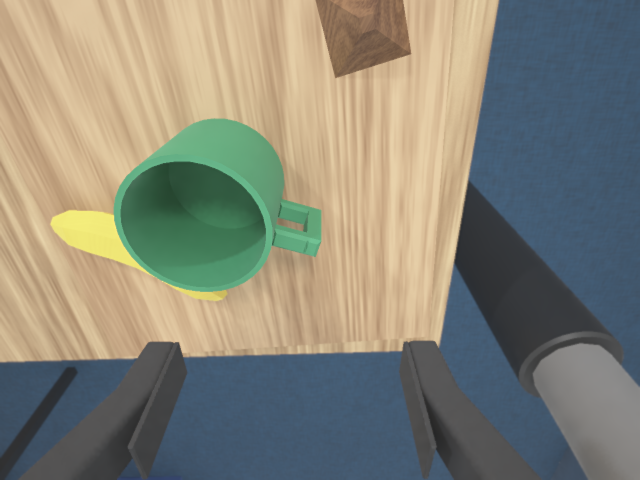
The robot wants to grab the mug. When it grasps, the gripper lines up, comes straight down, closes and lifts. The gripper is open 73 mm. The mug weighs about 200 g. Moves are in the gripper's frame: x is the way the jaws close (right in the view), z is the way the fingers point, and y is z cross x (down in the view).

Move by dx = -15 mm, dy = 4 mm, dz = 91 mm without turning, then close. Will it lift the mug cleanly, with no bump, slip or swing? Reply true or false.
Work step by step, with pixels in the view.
Open fingertips: [210, 234] and [342, 233]
Their height above the table: 70 mm
Way in: clear.
The fingers overlap it by 6 mm from their tips.
Width at the pads: 5 mm
Once gripped, the pads press on it about 10° from head-on.
Weight: about 200 g
Center of mass: [223, 198], 34 mm horizontally from the middle of where it's gripped
The pads can hold that.
Answer: true

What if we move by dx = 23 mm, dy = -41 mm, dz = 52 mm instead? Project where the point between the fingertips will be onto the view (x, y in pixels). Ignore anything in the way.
[354, 184]

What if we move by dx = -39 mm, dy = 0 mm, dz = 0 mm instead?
[177, 357]

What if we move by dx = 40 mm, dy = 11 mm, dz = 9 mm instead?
[402, 358]

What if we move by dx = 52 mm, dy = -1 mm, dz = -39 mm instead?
[493, 477]

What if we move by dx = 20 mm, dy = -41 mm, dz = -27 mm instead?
[368, 321]

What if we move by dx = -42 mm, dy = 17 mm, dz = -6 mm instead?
[171, 405]

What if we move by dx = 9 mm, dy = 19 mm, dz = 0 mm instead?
[318, 393]
